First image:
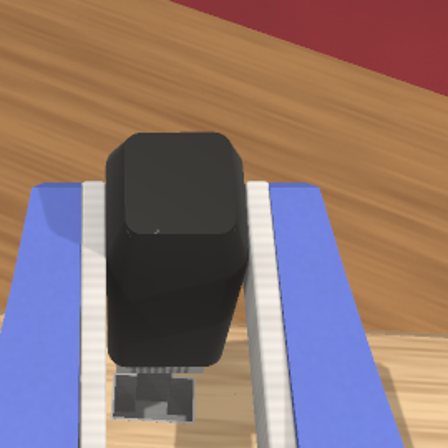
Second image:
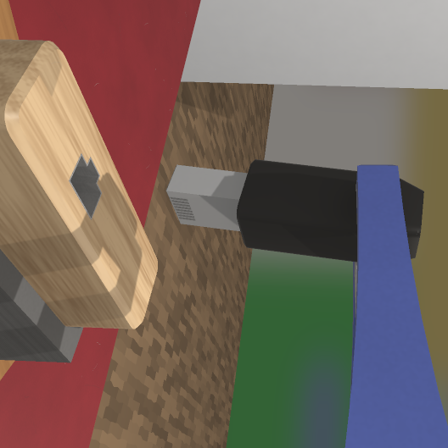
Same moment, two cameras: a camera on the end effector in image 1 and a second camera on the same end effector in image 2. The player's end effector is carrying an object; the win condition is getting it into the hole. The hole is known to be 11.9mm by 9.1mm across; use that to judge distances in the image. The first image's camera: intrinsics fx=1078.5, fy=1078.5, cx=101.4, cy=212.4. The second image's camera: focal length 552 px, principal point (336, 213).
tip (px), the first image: (159, 350)
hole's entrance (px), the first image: (153, 398)
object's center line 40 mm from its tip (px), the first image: (174, 225)
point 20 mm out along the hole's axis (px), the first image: (159, 340)
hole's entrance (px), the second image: (86, 187)
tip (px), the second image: (177, 194)
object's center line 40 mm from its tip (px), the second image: (370, 218)
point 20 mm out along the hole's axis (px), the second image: (181, 190)
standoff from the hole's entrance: 19 mm
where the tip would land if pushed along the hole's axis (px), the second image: (84, 191)
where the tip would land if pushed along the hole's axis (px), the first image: (153, 405)
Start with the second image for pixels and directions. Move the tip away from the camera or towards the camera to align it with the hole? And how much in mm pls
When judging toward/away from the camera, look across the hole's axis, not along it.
away, 1 mm
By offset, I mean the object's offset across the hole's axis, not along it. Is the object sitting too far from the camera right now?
No
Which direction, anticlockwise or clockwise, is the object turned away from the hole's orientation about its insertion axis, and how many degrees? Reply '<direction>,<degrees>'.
anticlockwise,3.7
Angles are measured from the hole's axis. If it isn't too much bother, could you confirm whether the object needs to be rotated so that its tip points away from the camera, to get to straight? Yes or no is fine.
No
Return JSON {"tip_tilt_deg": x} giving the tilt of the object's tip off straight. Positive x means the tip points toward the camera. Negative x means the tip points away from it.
{"tip_tilt_deg": -4.1}
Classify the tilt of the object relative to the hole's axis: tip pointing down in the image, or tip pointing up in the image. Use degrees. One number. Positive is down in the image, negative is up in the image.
-4.9
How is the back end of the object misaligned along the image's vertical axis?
Tilted down
